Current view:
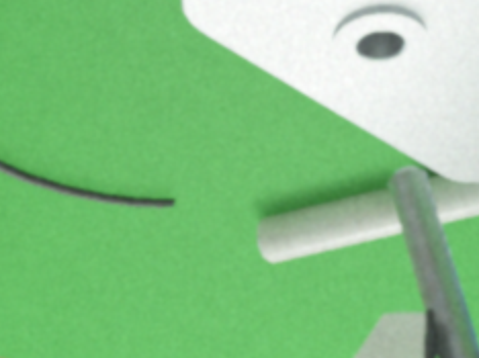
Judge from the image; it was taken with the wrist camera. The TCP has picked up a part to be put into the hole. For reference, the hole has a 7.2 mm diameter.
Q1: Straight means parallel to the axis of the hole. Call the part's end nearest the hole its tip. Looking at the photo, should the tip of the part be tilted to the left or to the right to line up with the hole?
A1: To the right.
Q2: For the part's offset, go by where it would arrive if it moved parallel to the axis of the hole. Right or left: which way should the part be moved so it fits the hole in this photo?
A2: left
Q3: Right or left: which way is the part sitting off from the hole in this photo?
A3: right
